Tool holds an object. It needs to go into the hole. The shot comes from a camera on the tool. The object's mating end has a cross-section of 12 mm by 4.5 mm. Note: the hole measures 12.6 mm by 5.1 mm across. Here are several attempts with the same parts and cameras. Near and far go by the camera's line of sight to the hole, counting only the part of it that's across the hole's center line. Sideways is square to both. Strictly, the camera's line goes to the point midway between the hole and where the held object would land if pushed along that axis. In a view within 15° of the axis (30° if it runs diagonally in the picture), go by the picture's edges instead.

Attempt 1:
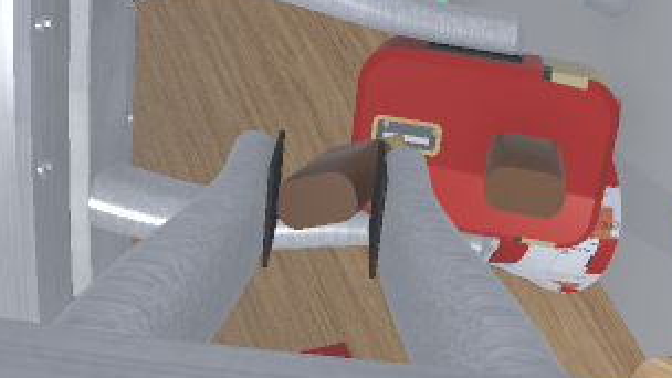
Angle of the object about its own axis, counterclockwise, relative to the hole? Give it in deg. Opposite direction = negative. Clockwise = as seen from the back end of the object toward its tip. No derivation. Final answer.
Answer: 23

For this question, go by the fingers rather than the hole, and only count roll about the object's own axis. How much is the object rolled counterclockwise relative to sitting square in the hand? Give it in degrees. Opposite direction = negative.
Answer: 23

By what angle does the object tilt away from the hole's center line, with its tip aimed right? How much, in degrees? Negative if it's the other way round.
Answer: 9

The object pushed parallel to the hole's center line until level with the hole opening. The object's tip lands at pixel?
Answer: (384, 139)

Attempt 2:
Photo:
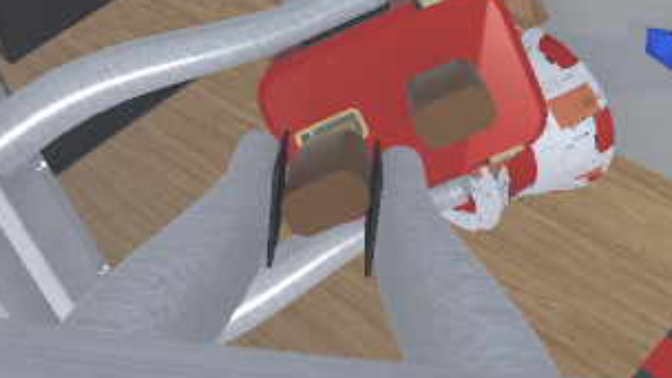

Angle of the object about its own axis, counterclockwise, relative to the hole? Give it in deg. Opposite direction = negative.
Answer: 0

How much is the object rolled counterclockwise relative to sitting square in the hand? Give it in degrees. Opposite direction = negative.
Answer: 31

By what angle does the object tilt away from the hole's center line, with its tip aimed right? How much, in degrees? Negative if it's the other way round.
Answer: 0

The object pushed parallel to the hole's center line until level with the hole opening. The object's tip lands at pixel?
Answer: (332, 135)

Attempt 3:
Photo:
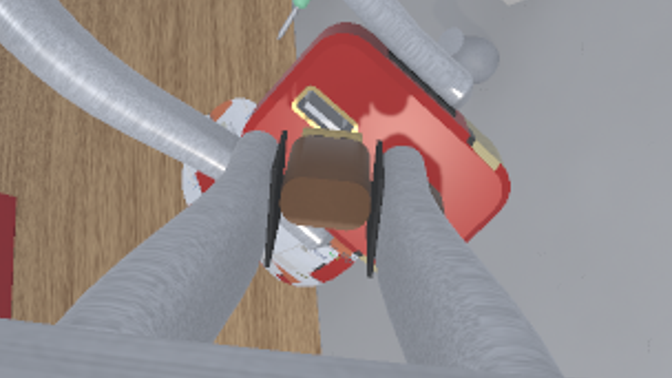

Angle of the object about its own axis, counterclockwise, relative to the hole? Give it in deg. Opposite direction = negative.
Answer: 36

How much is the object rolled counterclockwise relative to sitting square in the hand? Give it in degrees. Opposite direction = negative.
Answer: 0

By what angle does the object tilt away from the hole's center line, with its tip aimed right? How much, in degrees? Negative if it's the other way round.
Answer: -2

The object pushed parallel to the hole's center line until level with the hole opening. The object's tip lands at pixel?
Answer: (334, 126)

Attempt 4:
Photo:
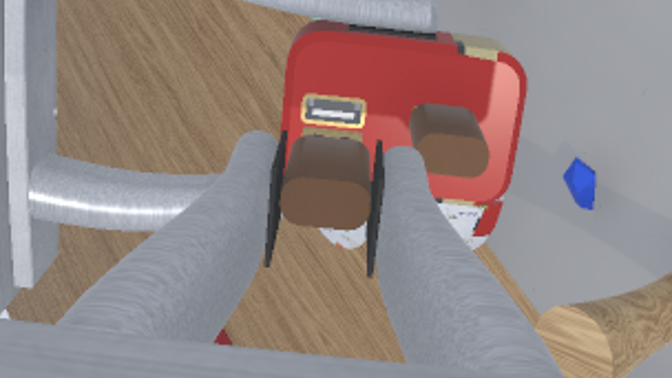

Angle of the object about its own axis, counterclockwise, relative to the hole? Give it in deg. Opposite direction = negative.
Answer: 0

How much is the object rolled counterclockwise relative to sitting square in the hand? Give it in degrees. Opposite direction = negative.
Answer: 0

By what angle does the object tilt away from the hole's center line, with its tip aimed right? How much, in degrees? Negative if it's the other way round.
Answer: 0

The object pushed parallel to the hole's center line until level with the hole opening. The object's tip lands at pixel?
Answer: (334, 111)

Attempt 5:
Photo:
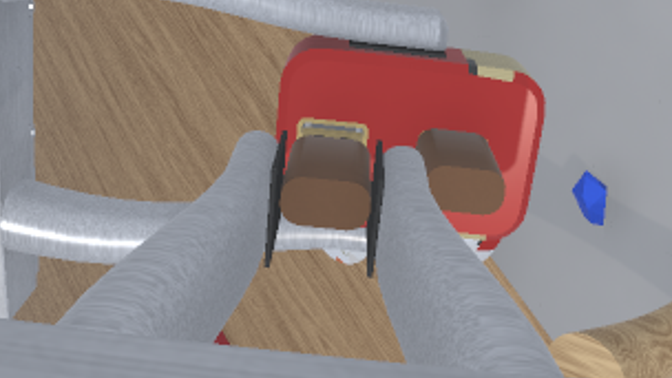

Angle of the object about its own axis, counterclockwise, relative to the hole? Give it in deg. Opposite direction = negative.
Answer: 0

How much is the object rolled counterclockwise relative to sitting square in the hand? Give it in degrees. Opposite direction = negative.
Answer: 0

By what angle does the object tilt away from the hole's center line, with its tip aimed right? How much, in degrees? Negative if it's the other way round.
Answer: 0

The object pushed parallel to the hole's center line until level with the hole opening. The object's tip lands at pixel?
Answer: (332, 137)

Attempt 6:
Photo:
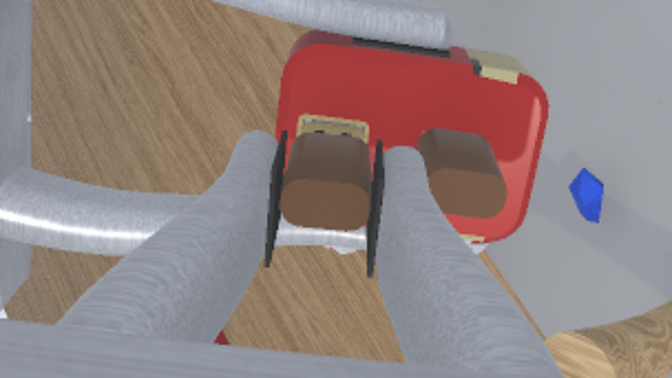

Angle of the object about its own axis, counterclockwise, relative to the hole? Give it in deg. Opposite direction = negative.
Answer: 2

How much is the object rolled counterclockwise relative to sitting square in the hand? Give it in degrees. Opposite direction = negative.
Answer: 0

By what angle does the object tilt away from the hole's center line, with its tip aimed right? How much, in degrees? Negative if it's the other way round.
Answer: 0

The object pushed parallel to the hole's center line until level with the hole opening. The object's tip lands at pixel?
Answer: (332, 134)

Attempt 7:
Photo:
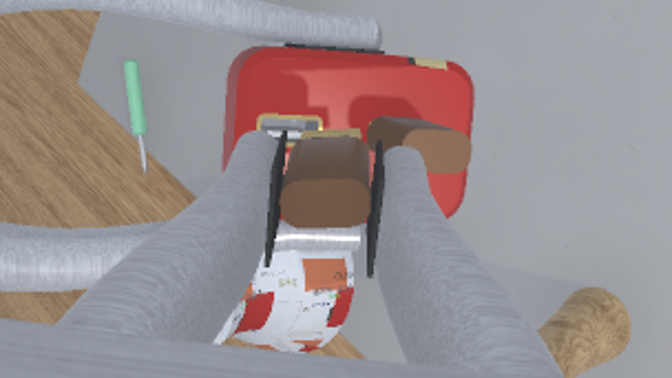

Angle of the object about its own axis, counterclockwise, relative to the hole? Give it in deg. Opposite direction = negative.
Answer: 9

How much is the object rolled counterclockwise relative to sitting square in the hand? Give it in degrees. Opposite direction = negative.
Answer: 9

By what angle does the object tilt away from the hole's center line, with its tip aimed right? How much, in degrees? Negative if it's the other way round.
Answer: 16

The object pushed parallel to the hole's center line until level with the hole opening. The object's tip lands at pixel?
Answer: (316, 132)

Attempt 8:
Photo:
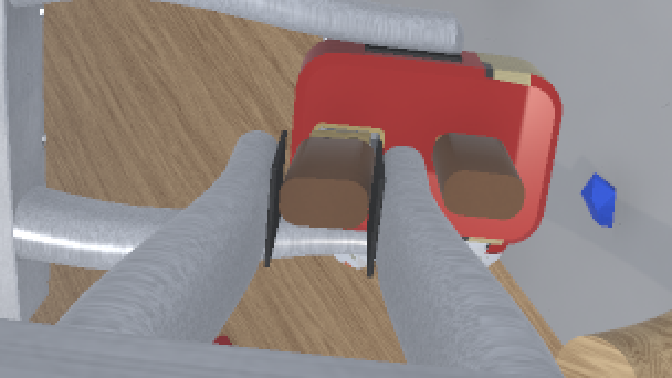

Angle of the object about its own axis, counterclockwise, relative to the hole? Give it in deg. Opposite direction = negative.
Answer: 4

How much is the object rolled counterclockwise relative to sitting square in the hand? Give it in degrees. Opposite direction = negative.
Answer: 4

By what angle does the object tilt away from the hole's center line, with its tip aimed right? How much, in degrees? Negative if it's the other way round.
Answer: 4

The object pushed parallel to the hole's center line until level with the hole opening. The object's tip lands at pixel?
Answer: (341, 140)
